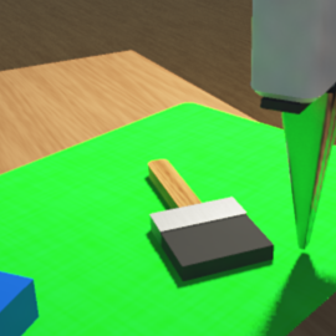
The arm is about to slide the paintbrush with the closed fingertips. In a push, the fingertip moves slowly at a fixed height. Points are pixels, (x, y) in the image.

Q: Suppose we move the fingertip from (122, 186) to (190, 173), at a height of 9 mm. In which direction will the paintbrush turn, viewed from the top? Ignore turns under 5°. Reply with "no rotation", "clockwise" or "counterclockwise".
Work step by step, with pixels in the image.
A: In the image, it goes mostly right.
The center of mass is at (197, 219).
The push's line passes above the center of mass.
Pushing right, above the center of mass, turns it clockwise.
Answer: clockwise
